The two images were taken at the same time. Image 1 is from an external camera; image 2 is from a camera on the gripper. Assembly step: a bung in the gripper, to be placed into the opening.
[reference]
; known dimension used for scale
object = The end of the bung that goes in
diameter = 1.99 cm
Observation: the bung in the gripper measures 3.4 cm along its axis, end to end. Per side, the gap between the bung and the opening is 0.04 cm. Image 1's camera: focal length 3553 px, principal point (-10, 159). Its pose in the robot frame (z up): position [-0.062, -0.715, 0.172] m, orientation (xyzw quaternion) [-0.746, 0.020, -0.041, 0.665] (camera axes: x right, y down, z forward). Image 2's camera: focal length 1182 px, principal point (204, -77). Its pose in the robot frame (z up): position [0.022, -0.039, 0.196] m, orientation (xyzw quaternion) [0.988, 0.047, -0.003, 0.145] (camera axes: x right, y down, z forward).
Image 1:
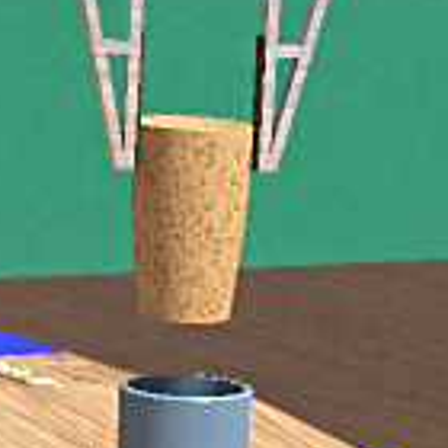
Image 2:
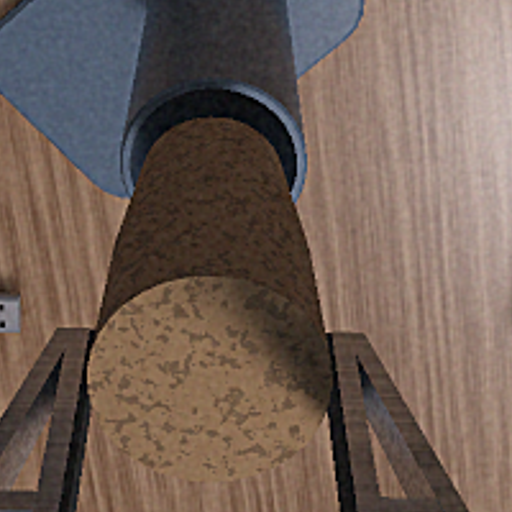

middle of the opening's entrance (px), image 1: (185, 386)
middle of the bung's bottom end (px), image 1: (183, 314)
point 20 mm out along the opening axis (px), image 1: (190, 272)
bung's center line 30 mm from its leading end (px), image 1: (192, 145)
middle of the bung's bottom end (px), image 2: (212, 181)
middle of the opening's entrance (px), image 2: (213, 165)
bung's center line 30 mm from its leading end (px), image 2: (210, 353)
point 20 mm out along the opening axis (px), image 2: (210, 255)
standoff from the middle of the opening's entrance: 11.9 mm
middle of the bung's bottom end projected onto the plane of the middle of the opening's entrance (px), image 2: (213, 133)
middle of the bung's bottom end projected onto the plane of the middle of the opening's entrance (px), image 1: (180, 381)
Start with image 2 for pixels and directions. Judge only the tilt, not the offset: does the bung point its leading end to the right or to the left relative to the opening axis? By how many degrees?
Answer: 0 degrees
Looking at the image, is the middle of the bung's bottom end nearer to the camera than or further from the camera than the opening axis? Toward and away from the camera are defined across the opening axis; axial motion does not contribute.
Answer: nearer
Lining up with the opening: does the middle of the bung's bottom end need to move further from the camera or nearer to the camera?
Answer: further
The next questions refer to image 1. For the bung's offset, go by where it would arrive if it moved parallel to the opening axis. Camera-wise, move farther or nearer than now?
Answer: Nearer
